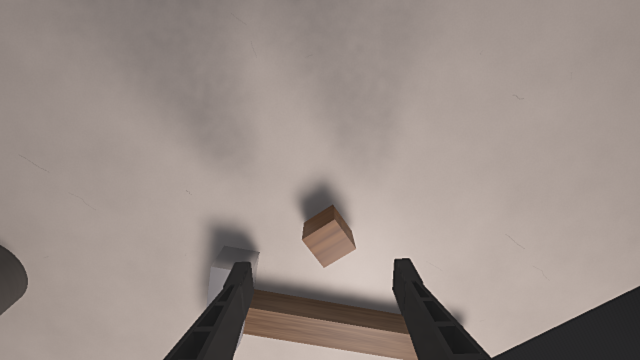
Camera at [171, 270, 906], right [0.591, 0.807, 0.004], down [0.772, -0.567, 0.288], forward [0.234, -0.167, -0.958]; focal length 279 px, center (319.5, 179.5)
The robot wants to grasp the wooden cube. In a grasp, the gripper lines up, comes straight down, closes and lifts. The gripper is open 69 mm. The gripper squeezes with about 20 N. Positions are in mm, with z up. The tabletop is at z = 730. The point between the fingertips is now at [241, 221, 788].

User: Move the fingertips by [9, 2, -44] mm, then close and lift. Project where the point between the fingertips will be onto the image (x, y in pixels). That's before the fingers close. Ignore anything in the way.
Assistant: [332, 242]

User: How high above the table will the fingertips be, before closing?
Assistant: 15 mm

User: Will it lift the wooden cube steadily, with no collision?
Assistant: Yes
